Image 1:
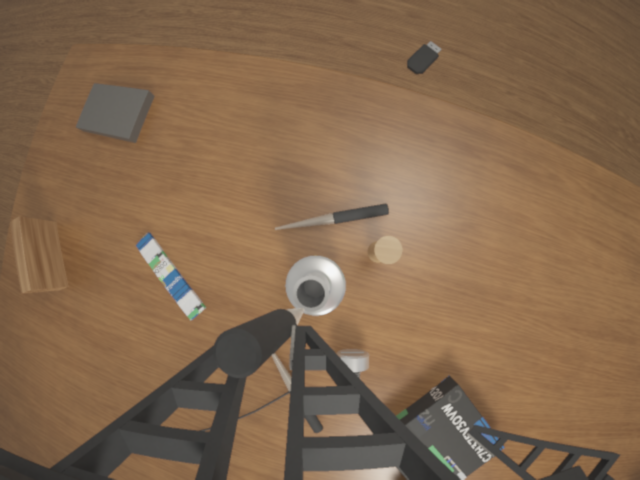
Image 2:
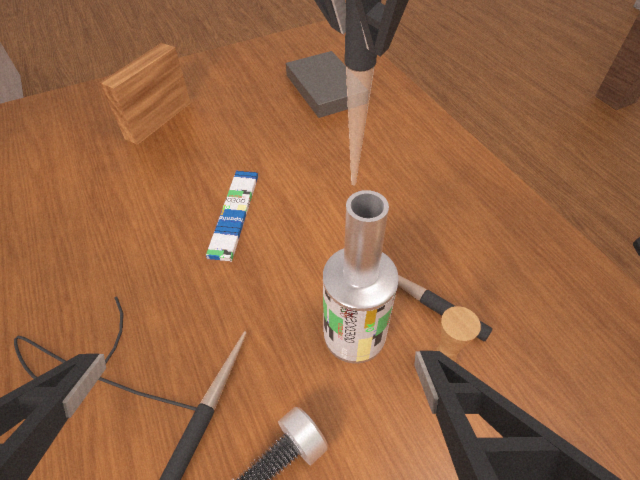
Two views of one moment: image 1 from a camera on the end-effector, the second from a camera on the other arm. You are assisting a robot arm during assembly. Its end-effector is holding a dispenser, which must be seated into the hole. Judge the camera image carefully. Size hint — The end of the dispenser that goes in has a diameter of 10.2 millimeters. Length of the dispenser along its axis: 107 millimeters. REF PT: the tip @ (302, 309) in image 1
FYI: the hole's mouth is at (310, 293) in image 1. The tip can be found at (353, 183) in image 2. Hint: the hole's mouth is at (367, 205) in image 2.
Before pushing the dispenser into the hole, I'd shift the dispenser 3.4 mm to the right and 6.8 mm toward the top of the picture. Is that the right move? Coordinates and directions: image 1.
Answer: No. Swing the dispenser's tail end 3.0° to the right and 2.8° toward the bottom of the picture, pivoting on its tip. Then make that move, and guide it straight in.
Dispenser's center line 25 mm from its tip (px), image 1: (294, 315)
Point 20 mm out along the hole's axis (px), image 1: (308, 297)
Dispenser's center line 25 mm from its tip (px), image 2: (356, 136)
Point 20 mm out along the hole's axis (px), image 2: (370, 174)
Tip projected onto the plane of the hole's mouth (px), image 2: (352, 208)
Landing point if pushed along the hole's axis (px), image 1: (304, 305)
